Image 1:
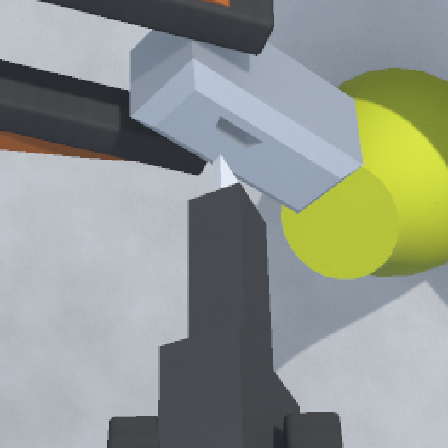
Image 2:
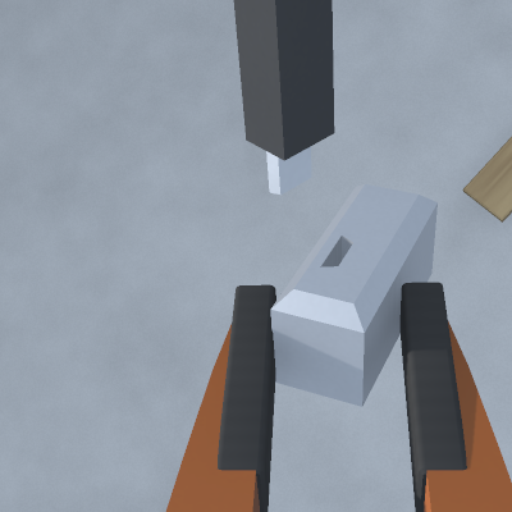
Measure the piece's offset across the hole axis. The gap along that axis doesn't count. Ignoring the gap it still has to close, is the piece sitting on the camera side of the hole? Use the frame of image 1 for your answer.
Yes
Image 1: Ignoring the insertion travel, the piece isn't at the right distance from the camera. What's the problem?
It's too close to the camera.
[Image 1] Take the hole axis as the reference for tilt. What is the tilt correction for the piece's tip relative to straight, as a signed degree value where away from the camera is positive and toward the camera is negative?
-2°
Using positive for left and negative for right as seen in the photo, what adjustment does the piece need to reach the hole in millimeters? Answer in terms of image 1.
-2 mm
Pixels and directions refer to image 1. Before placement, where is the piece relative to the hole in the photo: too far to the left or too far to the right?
It's too far to the left.
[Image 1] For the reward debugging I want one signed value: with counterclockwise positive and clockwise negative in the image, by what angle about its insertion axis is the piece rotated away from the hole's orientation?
-24°
